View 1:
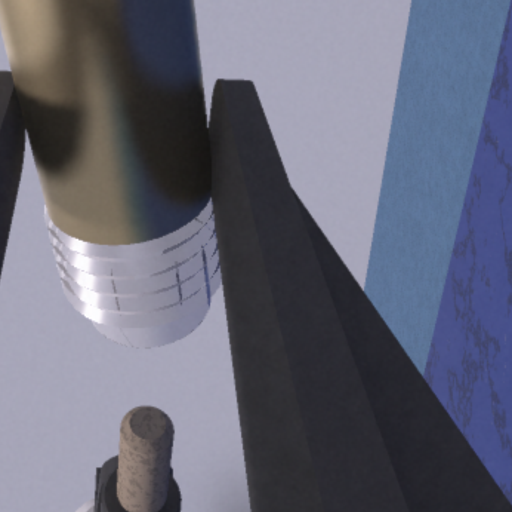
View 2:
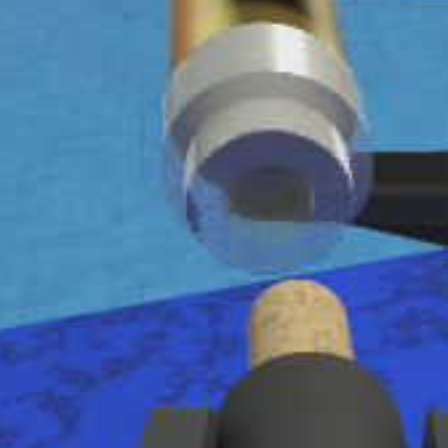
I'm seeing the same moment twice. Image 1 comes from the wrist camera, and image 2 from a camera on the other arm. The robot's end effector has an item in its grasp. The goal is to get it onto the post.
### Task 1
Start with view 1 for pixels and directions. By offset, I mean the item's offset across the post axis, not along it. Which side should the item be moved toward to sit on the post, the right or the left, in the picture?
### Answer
right
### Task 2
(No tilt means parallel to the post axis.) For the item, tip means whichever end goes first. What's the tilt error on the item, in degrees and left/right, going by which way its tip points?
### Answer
11° right
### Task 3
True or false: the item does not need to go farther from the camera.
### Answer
True
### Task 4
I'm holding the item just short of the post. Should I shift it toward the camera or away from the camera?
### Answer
I should shift it toward the camera.
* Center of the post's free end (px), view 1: x=147, y=423
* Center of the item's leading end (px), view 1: x=149, y=300
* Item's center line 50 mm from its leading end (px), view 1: x=99, y=26
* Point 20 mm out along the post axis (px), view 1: x=154, y=349
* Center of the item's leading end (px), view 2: x=270, y=205
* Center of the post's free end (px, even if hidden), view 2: x=296, y=319
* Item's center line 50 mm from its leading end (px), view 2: x=255, y=30
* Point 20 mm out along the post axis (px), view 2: x=289, y=245
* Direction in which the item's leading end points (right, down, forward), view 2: [0.08, 0.67, -0.74]
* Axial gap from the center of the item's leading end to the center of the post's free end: 29.7 mm
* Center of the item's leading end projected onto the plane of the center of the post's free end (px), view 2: x=277, y=307
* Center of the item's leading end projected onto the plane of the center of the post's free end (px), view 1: x=140, y=414
